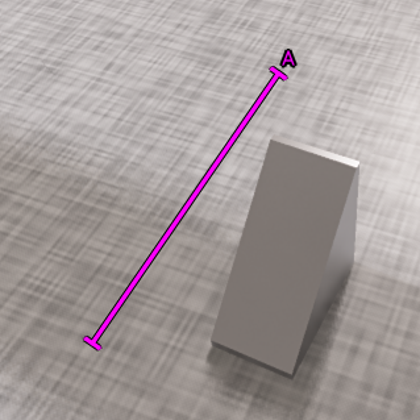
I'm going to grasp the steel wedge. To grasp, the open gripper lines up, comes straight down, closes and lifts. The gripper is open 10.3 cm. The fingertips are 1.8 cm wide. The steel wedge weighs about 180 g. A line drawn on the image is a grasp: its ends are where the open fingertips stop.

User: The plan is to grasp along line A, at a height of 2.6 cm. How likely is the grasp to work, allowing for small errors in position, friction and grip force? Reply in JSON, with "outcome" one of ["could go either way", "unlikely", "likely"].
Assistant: {"outcome": "unlikely"}
